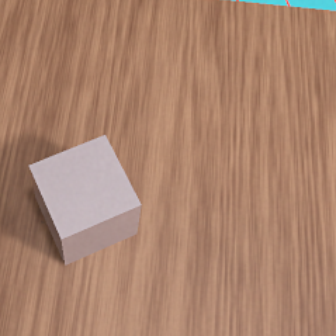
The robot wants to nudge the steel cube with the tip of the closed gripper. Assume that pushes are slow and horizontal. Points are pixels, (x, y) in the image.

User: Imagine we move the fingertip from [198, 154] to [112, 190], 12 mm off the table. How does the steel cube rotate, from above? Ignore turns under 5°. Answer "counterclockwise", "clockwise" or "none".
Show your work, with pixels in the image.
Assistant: In the image, it goes mostly left.
The center of mass is at [84, 201].
The push's line passes through the center of mass.
Pushing left, through the center of mass, slides it with almost no turn.
Answer: none
